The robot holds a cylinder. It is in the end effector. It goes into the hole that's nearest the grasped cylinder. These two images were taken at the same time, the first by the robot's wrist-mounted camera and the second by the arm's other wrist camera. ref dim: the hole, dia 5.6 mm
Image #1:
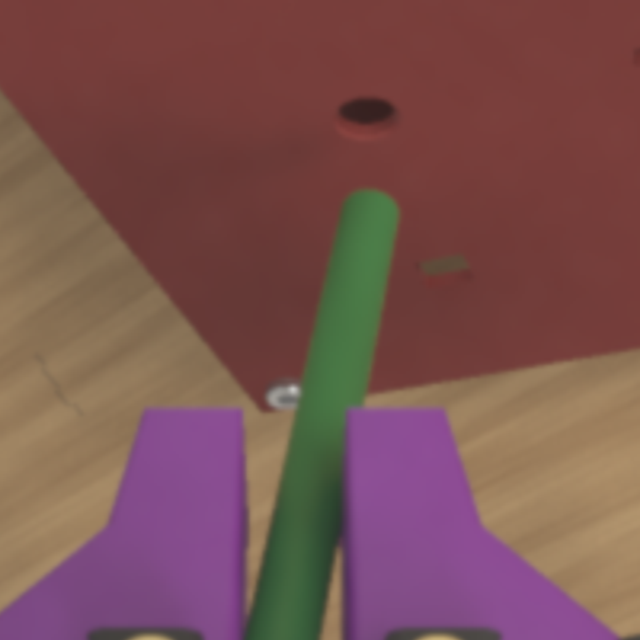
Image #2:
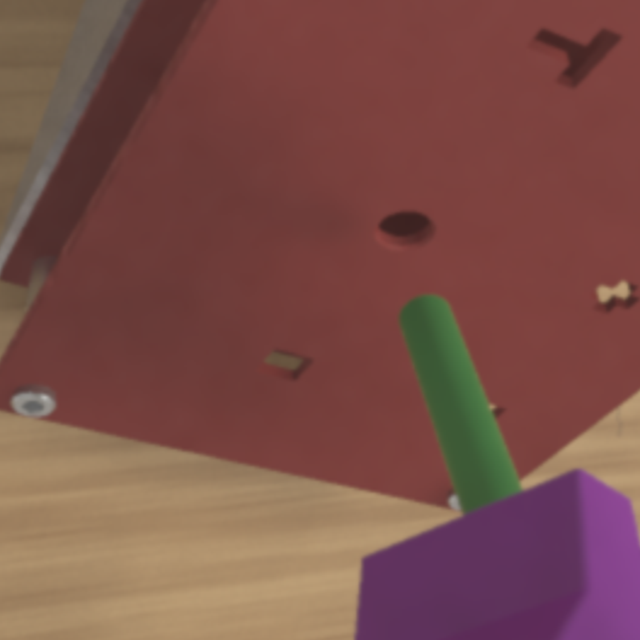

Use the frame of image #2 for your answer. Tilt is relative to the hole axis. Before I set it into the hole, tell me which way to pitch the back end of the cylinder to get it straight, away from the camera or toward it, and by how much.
Away from the camera by 17.0°
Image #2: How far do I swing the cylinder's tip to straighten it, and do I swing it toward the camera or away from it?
17.0°, toward the camera
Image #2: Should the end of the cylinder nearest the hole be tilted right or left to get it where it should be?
right
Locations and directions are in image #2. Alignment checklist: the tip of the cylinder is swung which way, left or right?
left
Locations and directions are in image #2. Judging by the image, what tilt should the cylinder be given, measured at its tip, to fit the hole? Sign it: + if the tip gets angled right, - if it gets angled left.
7.9°
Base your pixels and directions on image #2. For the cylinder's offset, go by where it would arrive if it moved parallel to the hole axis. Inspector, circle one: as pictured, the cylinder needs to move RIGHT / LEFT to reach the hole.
Left
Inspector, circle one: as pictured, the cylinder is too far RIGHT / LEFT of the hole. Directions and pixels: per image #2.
Right
